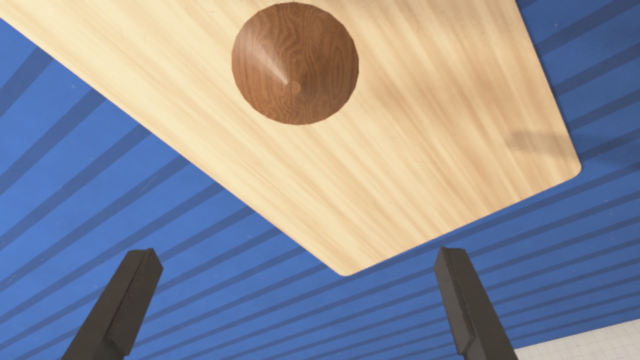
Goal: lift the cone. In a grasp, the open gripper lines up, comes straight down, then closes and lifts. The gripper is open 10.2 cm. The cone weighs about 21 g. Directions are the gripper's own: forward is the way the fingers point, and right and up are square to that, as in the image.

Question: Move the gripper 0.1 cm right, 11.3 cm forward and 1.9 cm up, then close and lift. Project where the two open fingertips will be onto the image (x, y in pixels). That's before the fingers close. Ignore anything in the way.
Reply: (218, 76) and (396, 74)

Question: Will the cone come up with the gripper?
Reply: No
